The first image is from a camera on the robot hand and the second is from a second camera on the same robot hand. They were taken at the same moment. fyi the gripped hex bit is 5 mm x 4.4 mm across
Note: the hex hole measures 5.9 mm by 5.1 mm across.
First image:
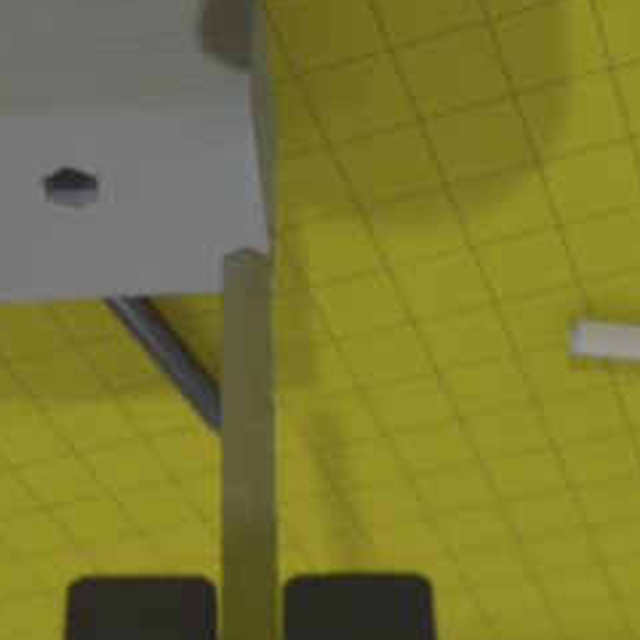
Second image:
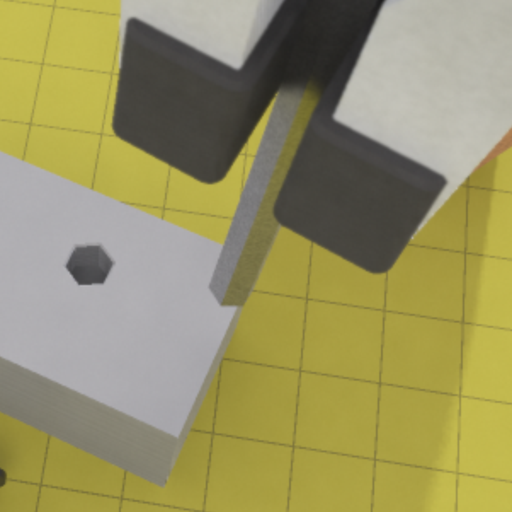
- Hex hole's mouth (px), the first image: [71, 190]
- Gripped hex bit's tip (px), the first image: [246, 262]
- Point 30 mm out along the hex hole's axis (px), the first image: [35, 440]
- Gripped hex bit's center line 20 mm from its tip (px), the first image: [248, 438]
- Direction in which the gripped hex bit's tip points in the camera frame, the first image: [-0.02, -0.77, 0.64]
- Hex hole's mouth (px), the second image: [89, 264]
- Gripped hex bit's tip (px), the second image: [230, 289]
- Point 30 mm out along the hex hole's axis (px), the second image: [96, 139]
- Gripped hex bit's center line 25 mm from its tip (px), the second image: [271, 186]
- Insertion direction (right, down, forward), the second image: [0.02, 0.43, 0.90]
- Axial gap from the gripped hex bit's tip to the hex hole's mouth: 10.4 mm
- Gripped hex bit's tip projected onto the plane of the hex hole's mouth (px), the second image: [220, 324]
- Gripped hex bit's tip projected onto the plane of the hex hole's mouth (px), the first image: [249, 183]
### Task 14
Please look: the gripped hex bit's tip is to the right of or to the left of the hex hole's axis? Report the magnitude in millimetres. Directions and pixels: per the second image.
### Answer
Right, 16.4 mm
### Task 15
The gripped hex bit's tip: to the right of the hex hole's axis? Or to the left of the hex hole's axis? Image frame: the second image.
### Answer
Right
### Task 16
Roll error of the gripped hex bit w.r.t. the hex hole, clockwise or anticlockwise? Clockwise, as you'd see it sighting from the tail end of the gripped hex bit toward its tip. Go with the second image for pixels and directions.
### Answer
Clockwise
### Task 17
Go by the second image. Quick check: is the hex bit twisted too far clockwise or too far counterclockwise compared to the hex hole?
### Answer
clockwise
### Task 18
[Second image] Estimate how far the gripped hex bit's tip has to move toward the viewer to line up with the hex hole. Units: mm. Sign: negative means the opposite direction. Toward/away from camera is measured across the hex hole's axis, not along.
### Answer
-4.7
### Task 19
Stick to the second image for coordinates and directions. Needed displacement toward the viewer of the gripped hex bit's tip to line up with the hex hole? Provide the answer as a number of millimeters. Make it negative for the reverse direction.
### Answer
-4.7
